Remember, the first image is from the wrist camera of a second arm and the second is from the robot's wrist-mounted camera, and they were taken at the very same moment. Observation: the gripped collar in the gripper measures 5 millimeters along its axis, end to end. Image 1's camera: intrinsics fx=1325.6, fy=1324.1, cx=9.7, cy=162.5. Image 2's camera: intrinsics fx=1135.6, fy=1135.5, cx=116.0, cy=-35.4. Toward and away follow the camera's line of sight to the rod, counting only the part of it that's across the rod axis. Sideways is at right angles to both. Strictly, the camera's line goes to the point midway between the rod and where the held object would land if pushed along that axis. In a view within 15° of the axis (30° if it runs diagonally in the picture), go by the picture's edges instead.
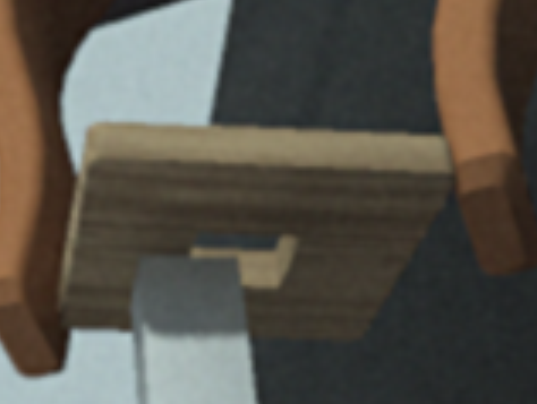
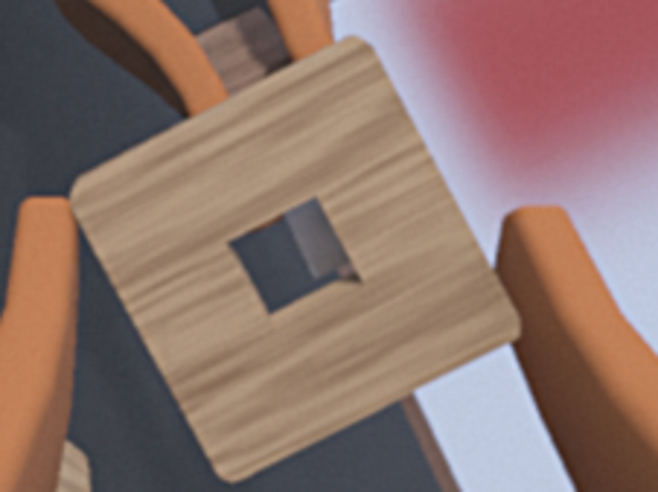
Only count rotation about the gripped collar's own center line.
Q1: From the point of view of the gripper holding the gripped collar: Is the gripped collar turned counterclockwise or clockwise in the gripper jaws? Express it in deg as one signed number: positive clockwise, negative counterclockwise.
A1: -29
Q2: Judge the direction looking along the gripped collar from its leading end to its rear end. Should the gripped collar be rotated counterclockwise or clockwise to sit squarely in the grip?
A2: Counterclockwise
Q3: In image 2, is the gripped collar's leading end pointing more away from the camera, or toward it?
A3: Away
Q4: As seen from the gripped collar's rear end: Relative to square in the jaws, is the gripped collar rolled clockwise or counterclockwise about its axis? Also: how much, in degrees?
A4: Counterclockwise, 29°
